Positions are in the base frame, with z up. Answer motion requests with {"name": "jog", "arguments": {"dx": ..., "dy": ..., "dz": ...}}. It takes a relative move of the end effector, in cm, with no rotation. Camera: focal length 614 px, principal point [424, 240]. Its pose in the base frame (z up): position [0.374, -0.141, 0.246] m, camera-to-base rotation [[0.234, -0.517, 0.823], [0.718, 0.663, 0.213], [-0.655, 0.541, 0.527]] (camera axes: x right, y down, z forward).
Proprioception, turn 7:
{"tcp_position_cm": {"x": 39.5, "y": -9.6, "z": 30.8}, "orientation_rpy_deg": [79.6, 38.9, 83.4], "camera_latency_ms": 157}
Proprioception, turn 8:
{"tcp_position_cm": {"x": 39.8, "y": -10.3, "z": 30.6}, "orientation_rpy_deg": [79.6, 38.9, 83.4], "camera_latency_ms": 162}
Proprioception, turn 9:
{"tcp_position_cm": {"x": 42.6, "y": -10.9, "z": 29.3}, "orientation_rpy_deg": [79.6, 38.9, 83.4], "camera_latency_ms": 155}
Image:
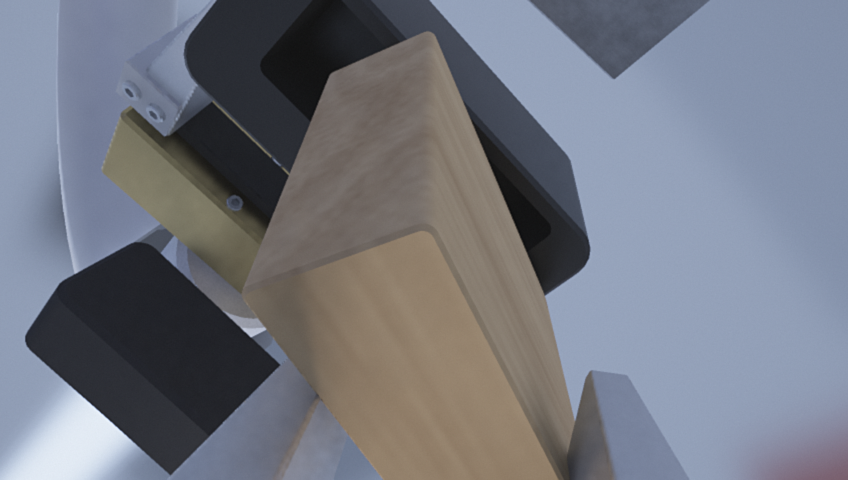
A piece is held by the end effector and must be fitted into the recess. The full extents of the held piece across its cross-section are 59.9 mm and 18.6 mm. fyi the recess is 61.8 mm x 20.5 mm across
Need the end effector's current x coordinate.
42.6 cm
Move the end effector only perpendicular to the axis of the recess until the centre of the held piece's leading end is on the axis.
{"name": "jog", "arguments": {"dx": 0.0, "dy": -1.1, "dz": 0.1}}
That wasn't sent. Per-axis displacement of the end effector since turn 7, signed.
{"x": 3.1, "y": -1.3, "z": -1.5}
